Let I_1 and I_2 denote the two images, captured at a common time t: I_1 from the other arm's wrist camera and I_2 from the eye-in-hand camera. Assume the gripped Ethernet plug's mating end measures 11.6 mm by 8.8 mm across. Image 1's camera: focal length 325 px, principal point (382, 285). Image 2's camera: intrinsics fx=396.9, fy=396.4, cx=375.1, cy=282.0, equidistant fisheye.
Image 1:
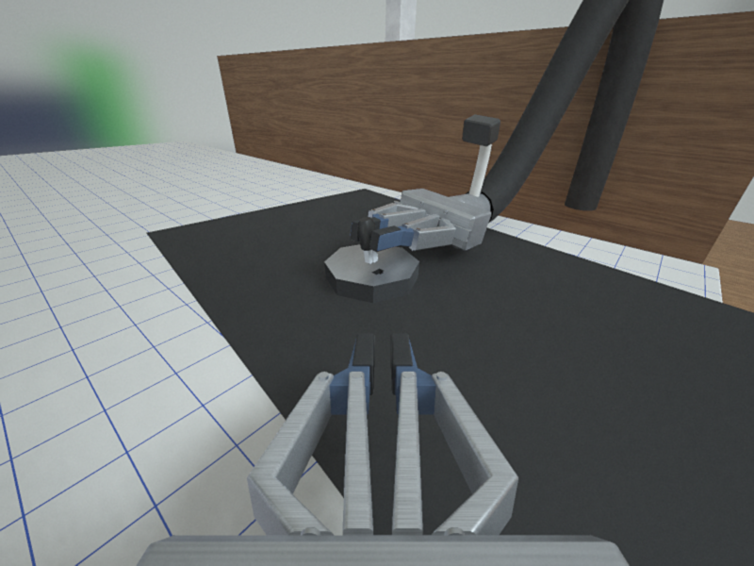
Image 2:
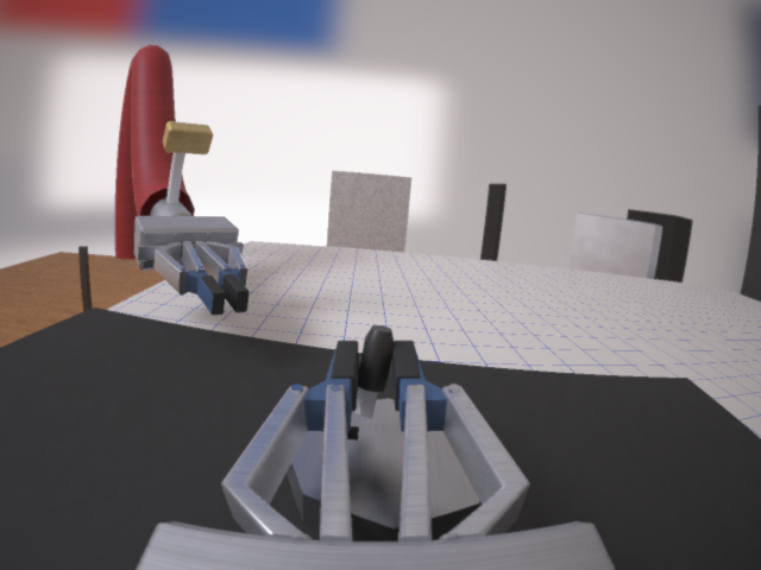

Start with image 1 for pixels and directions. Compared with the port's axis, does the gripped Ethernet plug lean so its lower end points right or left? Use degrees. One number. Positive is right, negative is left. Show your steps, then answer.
Lower end at (371, 260)
30 mm back along its center line: (367, 232)
If it were straight, that would be at (371, 232)
The difference has a component of 4.5 px left
At about 1.05 px/mm, that's 4.5 / 1.05 = 4.3 mm
Its rear end leans asin(4.3 / 30) = 8° that way, so its lower end points right
Answer: +8
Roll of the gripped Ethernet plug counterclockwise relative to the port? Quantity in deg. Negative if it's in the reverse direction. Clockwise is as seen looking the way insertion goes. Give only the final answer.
+1
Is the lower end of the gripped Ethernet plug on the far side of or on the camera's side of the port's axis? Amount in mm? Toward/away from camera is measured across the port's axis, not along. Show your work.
Image 1: lower end at (371, 260), port at (377, 271)
Image 2: lower end at (365, 412), port at (351, 432)
Let g be the gap along the axis, d the offset away from image 1's camera, and s the offset to the right in image 1
s ≈ -6.4 mm
In image 1 it looks 10.8 mm out along the axis: 0.88 g + 0.48 d + 0.01 s = 10.8
In image 2 it looks 10.5 mm out along the axis: 0.82 g - 0.43 d - 0.38 s = 10.5
Solving: g = 11.1 mm, d = 2.3 mm
Answer: 2.3 mm to the far side
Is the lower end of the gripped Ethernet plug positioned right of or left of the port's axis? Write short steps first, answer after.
Lower end at (371, 260), port at (377, 271)
Gap along the axis ≈ 11.1 mm
Pushed straight in, it lands at (371, 270)
Its miss has a component of 6.3 px left
Scale that way ≈ 0.99 px/mm
Offset = 6.3 / 0.99 = 6.4 mm
Answer: Left
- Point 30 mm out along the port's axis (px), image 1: (378, 244)
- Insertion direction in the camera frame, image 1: [-0.02, 0.86, 0.51]
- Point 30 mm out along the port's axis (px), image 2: (355, 380)
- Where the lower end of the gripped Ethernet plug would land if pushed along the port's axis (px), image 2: (364, 430)
